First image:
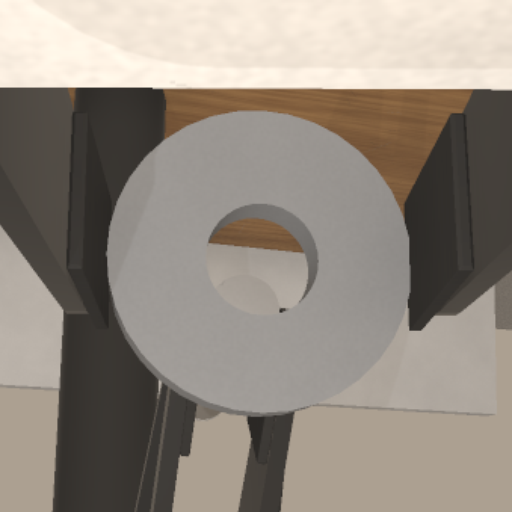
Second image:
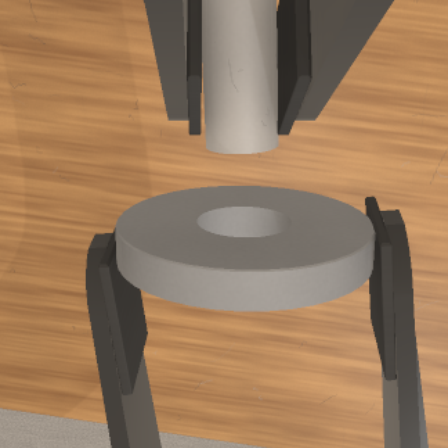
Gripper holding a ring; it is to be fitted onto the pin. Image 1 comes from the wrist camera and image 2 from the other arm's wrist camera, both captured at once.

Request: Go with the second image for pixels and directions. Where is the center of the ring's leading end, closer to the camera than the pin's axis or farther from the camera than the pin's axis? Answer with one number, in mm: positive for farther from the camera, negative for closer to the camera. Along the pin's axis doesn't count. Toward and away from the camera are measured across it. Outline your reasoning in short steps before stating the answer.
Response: The second image: leading end at (244, 221), pin at (242, 145)
The first image: leading end at (255, 270), pin at (244, 309)
Let g be the gap along the axis, d the offset away from the second image's camera, and s the offset to the right in the second image
s ≈ -0.1 mm
In the second image it looks 14.7 mm out along the axis: 0.97 g - 0.23 d = 14.7
In the first image it looks 6.7 mm out along the axis: 0.24 g + 0.89 d - 0.38 s = 6.7
Solving: g = 15.9 mm, d = 3.2 mm
Answer: 3.2

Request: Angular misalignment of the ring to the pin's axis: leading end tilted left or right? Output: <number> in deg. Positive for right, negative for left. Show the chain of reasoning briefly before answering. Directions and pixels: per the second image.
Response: Leading end at (244, 221)
10 mm back along its center line: (243, 268)
If it were straight, that would be at (245, 268)
The difference has a component of 2.3 px left
At about 5.03 px/mm, that's 2.3 / 5.03 = 0.5 mm
Its back end leans asin(0.5 / 10) = 3° that way, so its leading end points right
Answer: 3
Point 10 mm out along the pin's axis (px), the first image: (250, 297)
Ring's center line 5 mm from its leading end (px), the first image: (260, 262)
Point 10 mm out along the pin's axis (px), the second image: (243, 197)
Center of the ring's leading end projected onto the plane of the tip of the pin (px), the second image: (241, 141)
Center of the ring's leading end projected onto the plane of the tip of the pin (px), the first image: (245, 292)
